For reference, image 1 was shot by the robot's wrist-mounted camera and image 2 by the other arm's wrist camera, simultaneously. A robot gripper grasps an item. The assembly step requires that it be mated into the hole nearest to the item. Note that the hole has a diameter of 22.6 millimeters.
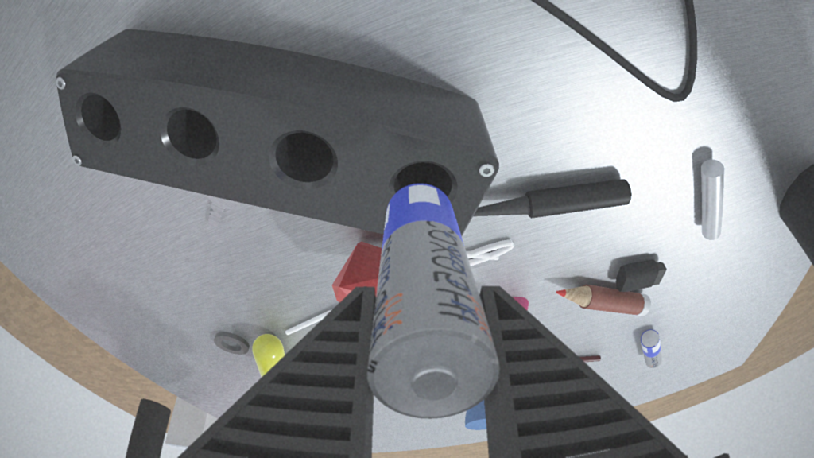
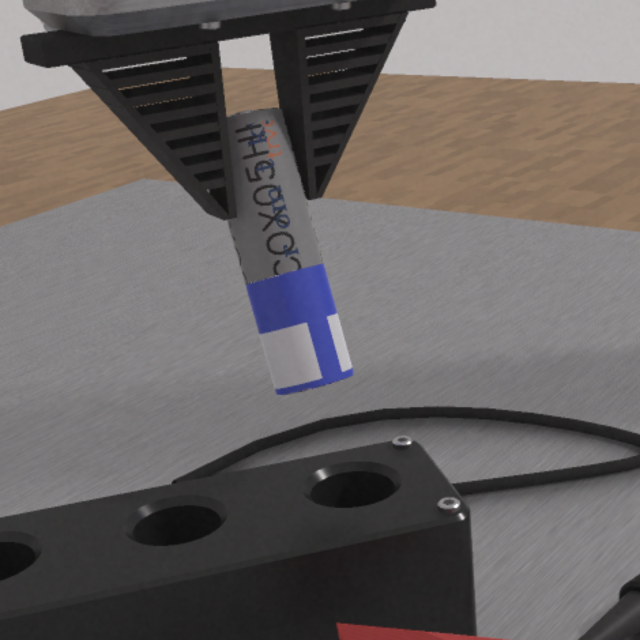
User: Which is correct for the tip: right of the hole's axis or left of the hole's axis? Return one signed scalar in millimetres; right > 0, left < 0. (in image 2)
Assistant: -7

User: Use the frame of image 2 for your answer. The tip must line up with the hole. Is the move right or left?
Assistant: Right

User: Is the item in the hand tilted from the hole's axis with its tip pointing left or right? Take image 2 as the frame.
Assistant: Right

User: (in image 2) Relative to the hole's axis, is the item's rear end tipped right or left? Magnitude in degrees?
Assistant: 9° left

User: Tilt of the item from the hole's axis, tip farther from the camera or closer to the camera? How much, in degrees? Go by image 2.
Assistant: 18° closer

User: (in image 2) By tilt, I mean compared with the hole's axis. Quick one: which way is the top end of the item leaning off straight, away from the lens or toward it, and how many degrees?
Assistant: Away from the lens, 18°

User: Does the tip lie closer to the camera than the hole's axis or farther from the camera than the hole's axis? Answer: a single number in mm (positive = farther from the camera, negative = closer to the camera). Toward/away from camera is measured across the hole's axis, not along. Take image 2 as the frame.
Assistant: +8

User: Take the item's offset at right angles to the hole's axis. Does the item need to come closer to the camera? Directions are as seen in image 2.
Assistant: Yes.
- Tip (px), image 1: (419, 215)
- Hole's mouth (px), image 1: (423, 189)
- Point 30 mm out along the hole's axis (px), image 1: (425, 246)
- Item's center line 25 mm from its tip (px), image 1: (422, 251)
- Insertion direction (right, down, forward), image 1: [0.00, -0.70, 0.72]
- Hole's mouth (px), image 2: (351, 483)
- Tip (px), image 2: (315, 385)
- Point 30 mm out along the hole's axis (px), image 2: (341, 379)
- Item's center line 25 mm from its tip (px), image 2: (289, 292)
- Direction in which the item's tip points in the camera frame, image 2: [0.26, 0.96, 0.15]
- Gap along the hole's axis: 26 mm
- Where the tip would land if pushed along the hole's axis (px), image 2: (325, 473)
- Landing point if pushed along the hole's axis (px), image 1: (417, 168)
